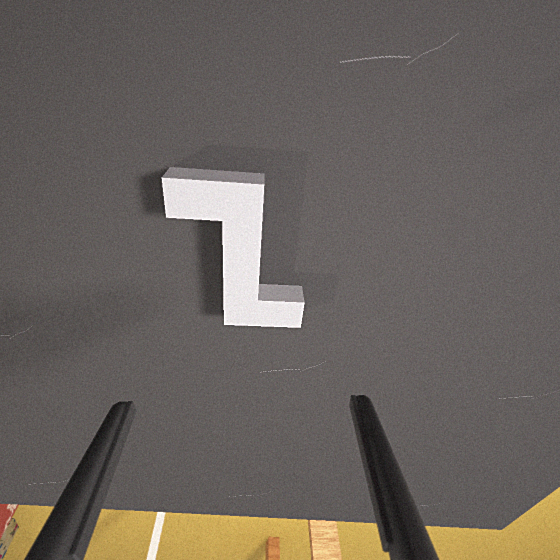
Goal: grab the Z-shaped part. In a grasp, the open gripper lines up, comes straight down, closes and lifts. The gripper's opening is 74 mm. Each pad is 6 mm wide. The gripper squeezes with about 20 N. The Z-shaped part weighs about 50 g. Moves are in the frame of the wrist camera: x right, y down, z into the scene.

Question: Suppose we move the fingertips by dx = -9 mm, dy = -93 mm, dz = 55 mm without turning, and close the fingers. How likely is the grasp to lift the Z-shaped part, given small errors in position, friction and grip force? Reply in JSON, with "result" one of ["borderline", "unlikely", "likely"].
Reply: {"result": "borderline"}

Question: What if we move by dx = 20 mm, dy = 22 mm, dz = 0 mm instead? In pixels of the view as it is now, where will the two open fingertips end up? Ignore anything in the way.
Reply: (193, 470) and (407, 463)

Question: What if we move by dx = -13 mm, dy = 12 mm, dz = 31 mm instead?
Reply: (134, 408) and (305, 403)

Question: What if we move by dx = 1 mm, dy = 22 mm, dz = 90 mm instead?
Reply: (200, 387) and (322, 384)

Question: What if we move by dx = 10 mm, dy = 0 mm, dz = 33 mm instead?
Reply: (188, 377) and (356, 373)
